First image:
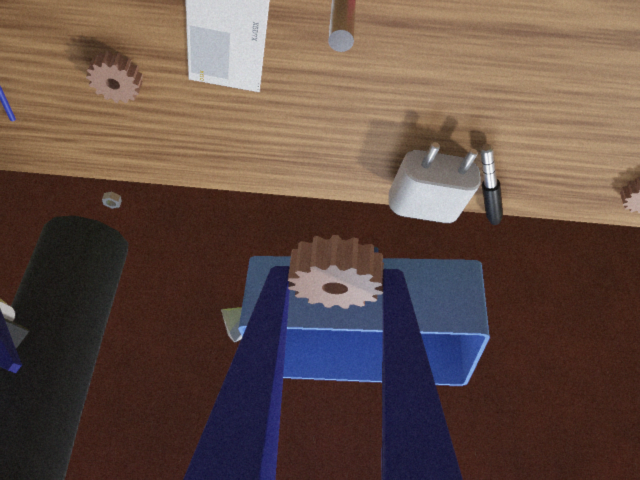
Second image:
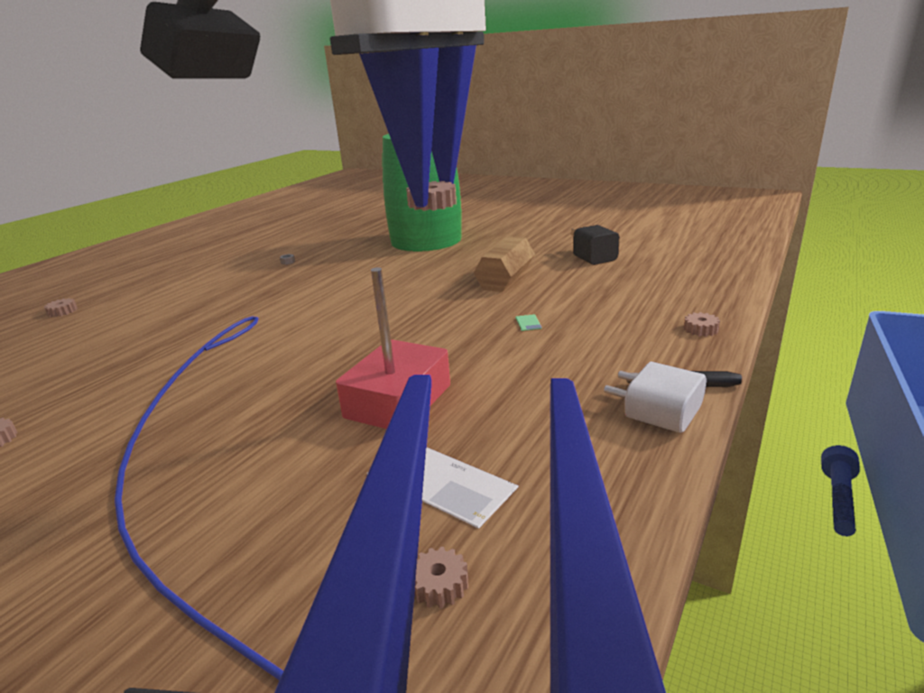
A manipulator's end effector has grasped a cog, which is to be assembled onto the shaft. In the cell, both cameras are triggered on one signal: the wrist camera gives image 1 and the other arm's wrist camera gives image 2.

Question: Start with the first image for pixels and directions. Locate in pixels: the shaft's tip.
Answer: [341, 41]

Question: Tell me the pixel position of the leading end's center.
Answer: [337, 259]

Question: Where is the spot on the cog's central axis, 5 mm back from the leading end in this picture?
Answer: [335, 277]

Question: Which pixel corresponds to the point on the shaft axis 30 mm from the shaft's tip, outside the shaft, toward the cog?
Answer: [333, 139]

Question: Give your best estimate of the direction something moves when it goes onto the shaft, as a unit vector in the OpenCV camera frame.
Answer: [0.07, -0.84, 0.53]

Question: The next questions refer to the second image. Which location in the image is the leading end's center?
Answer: [432, 203]

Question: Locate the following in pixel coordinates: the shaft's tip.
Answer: [376, 269]

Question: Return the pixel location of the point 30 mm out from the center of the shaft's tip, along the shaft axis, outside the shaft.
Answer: [368, 212]

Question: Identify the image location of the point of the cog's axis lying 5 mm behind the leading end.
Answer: [431, 193]

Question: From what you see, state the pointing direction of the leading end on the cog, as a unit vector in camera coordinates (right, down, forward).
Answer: [0.05, 0.88, 0.48]

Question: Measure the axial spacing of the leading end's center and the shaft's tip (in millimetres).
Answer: 36.0

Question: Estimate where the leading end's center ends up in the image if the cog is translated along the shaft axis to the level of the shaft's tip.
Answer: [438, 275]

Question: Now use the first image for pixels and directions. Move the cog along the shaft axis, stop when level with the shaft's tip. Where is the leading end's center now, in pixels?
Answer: [343, 150]

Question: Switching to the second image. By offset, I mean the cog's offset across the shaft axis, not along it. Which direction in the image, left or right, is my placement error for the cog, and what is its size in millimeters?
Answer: Right, 31.4 mm

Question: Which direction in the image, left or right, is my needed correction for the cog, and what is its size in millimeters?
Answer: Left, 31.4 mm

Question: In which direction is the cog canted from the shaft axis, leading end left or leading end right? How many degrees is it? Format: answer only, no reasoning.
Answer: 1° left

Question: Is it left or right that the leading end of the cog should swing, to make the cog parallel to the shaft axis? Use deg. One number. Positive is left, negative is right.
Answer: -1

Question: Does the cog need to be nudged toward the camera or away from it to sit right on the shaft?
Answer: Away from it

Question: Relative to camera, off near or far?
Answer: Near

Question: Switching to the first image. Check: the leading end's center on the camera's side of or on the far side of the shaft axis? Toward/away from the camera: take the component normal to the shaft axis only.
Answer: far side

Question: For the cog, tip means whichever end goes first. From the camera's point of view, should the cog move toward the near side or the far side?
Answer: Toward the near side.
